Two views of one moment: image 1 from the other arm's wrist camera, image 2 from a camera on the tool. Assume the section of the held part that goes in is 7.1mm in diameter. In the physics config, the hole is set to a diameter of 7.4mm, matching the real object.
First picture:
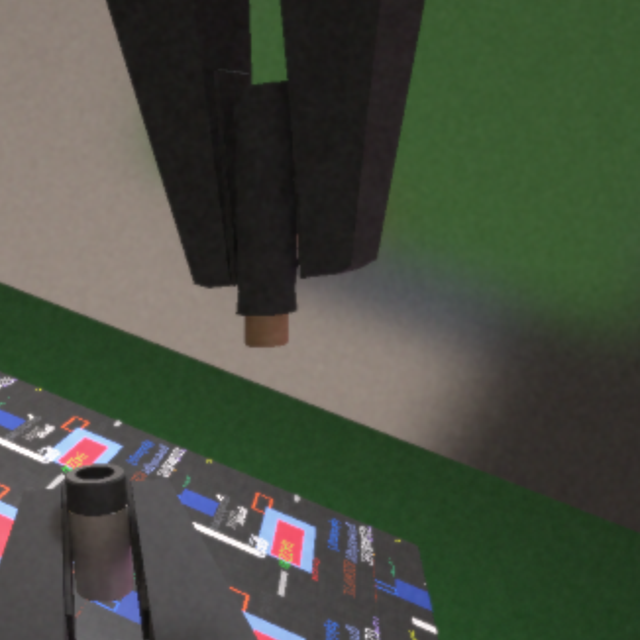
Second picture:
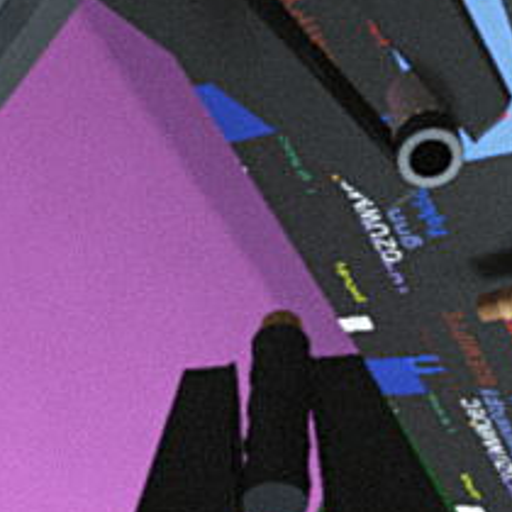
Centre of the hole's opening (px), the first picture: (94, 472)
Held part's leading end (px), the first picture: (266, 343)
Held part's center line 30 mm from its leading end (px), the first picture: (266, 143)
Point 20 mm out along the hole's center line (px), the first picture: (85, 364)
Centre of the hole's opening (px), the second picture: (430, 158)
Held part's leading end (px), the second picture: (281, 325)
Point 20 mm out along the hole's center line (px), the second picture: (442, 225)
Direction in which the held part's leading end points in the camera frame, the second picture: [0.04, -0.69, 0.72]
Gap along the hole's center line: 21.8 mm
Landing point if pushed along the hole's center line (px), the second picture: (284, 249)
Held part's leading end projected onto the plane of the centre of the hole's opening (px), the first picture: (265, 468)
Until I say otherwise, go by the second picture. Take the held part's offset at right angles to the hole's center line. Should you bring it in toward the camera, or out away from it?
In toward the camera
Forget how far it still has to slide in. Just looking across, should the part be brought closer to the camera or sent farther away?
closer
